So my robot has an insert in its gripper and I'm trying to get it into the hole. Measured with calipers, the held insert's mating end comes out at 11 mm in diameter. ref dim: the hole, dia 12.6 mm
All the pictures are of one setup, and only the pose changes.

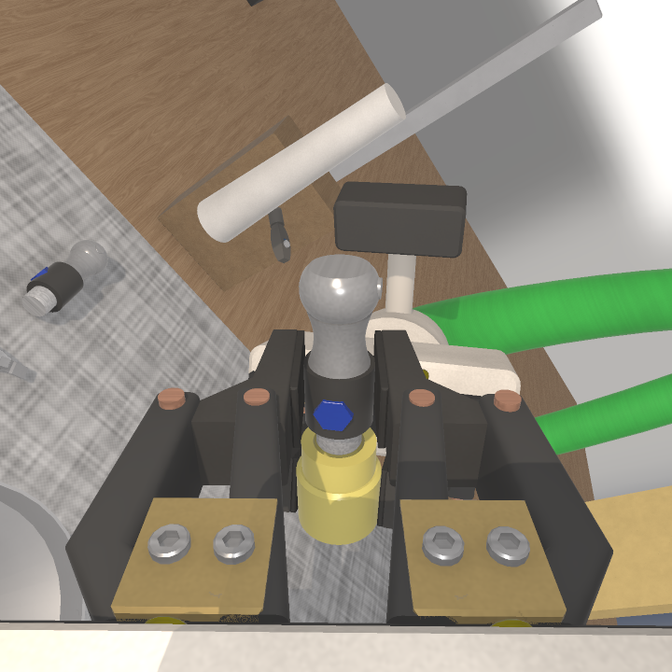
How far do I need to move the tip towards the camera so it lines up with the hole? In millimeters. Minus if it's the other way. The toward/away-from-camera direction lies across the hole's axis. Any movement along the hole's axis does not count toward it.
0
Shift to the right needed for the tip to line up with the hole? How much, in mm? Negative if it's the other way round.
0
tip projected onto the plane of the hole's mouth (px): (338, 440)
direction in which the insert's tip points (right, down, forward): [0.00, 0.87, 0.50]

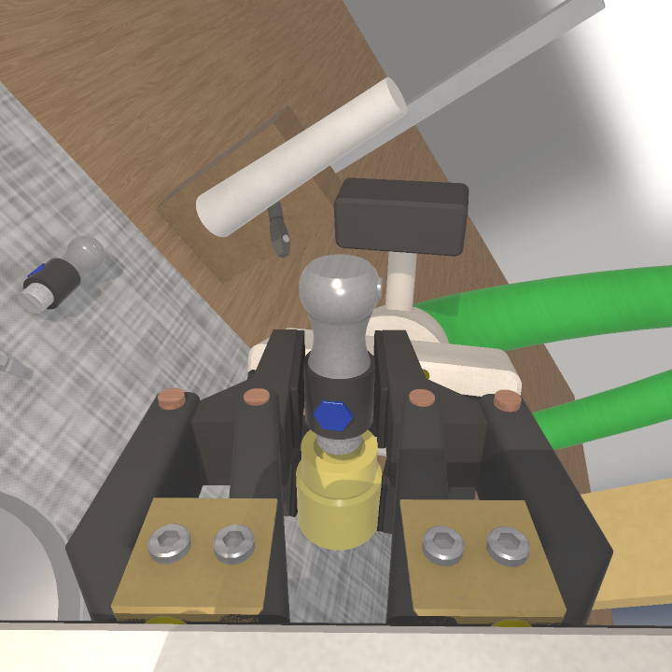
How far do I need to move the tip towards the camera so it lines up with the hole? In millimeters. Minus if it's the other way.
2
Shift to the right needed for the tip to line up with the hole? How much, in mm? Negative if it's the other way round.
0
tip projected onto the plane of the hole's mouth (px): (338, 440)
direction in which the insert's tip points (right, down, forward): [0.00, 0.87, 0.50]

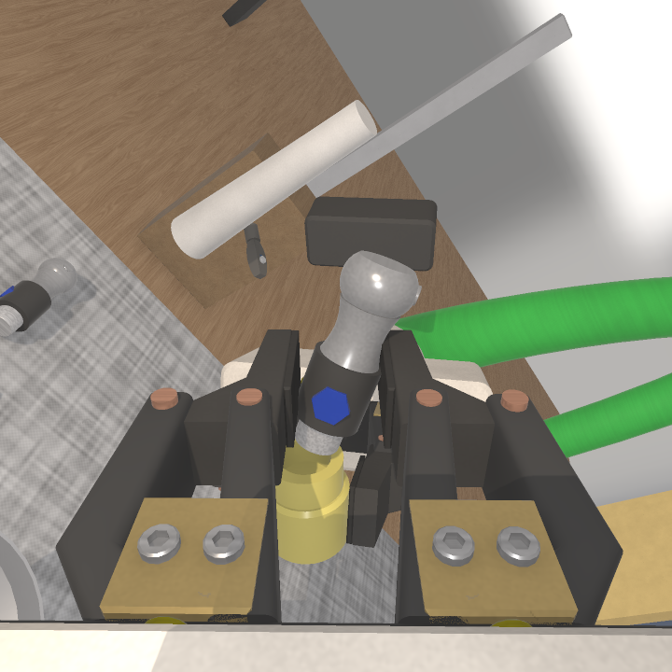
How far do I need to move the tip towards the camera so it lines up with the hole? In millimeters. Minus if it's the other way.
0
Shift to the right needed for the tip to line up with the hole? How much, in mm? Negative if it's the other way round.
-3
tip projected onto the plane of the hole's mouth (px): (316, 456)
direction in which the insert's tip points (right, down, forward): [-0.34, 0.89, 0.31]

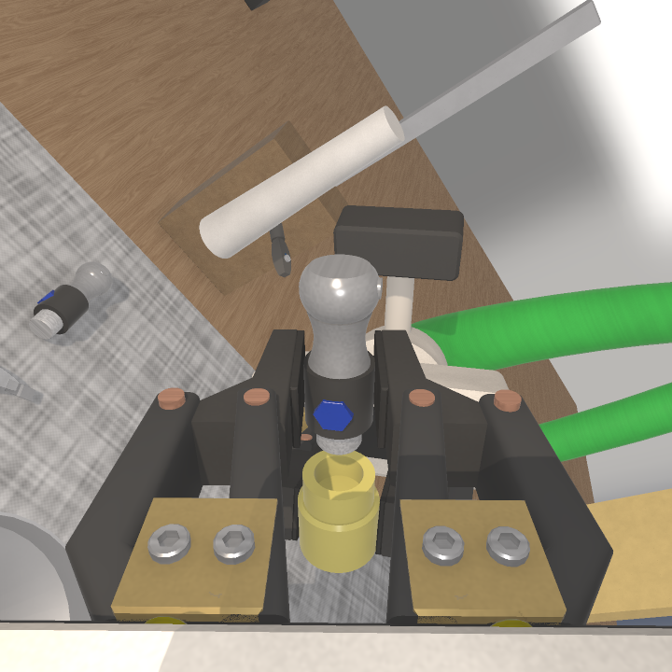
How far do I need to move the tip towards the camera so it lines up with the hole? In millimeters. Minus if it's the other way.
0
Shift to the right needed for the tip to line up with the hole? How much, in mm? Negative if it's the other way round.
0
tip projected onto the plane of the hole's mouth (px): (338, 472)
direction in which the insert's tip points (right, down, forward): [0.00, 0.87, 0.50]

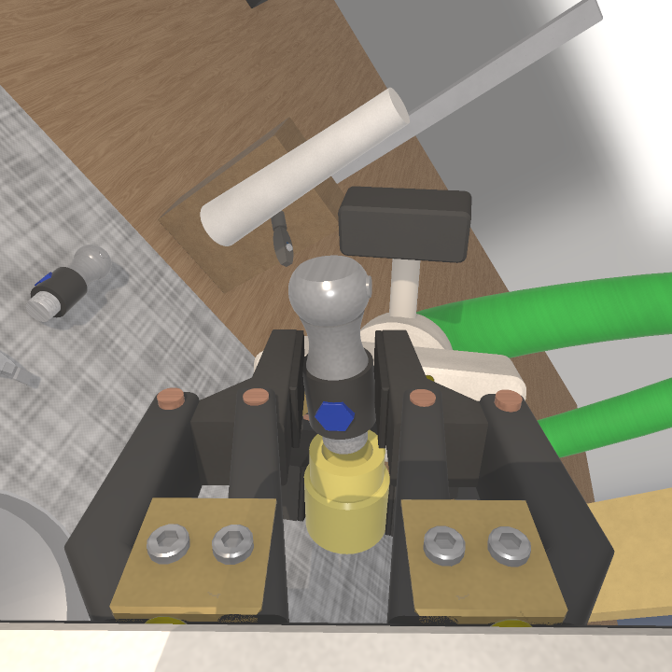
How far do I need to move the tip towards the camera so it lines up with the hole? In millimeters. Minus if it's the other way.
2
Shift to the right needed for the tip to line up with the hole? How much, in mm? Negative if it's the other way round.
0
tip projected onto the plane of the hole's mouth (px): (345, 443)
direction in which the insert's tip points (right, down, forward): [0.09, 0.85, 0.51]

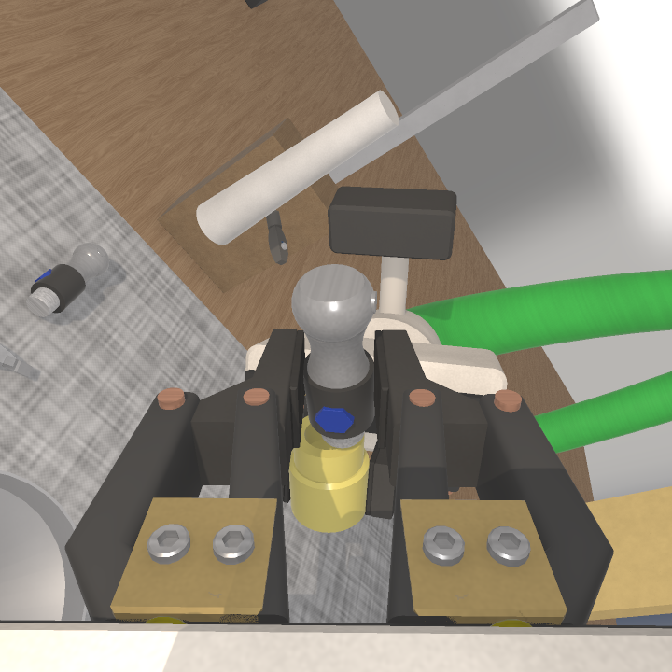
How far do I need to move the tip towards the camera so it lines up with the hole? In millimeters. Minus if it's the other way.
-3
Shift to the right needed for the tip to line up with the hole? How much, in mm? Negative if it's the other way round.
-4
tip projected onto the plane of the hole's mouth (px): (342, 441)
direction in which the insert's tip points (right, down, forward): [0.06, 0.75, 0.65]

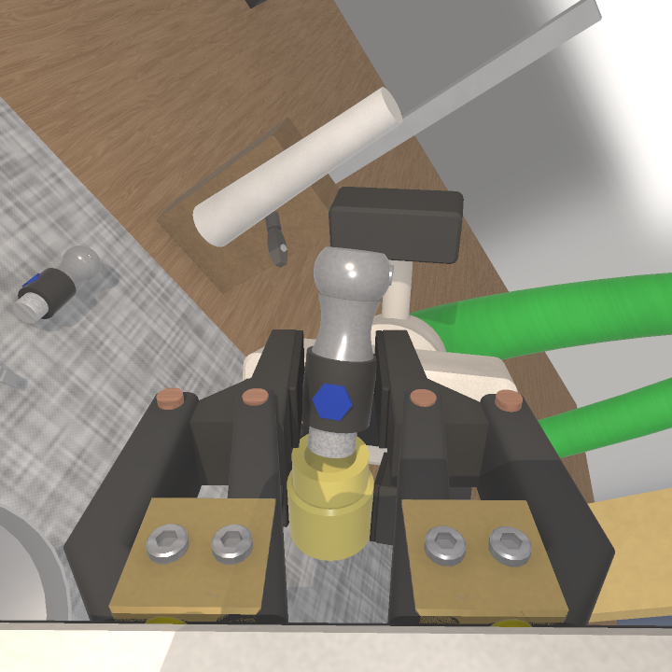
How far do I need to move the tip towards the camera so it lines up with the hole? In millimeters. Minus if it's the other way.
-3
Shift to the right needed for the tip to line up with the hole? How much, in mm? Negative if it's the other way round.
0
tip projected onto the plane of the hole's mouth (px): (331, 461)
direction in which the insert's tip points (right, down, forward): [-0.12, 0.97, 0.20]

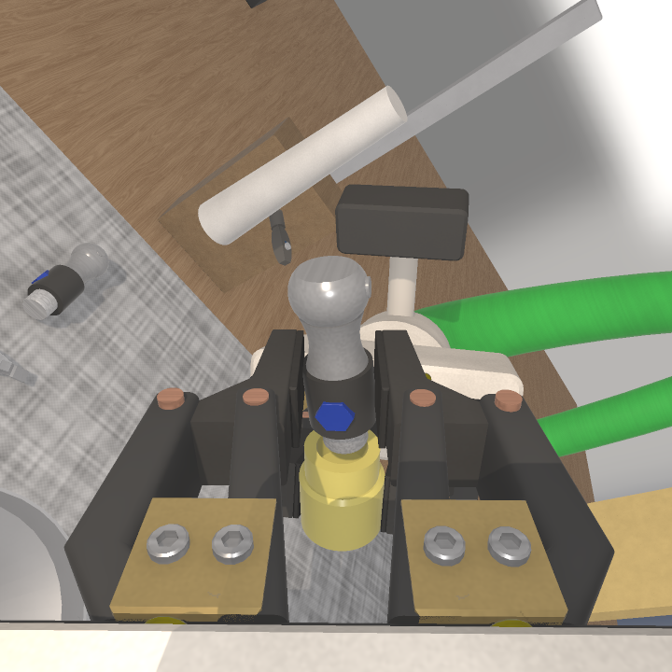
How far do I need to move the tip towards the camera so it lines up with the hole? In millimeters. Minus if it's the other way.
2
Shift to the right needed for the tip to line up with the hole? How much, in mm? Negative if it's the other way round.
-1
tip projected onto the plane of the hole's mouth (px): (345, 440)
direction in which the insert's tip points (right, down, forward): [0.10, 0.85, 0.52]
